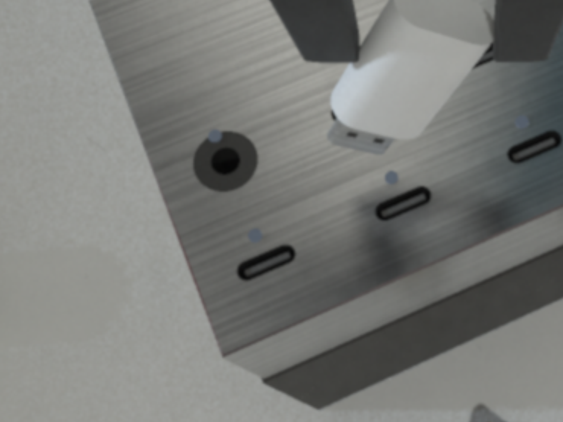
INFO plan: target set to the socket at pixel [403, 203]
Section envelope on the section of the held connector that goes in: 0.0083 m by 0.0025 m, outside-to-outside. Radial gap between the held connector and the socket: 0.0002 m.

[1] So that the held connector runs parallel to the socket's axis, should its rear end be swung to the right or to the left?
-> left

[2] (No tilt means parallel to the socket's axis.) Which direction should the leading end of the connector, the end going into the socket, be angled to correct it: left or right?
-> right

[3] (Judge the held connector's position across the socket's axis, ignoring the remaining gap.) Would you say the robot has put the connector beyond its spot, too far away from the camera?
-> Yes

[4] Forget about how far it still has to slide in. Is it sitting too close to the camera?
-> No

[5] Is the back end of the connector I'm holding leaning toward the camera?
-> No.

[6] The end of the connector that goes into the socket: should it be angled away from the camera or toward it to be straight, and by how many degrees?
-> Away from the camera, 6°

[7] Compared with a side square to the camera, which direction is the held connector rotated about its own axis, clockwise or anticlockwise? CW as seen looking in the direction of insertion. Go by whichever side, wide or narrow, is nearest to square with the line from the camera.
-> anticlockwise

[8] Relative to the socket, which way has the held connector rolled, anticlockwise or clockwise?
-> clockwise

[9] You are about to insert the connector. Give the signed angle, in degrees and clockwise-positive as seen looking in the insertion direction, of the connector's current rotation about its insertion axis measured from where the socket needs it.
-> +24°
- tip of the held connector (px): (356, 143)
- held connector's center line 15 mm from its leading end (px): (402, 77)
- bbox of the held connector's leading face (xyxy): [326, 130, 384, 155]
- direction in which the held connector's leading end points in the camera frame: [-0.46, 0.46, 0.76]
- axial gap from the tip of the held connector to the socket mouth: 13.3 mm
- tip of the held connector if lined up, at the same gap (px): (397, 172)
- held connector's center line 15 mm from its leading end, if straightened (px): (341, 94)
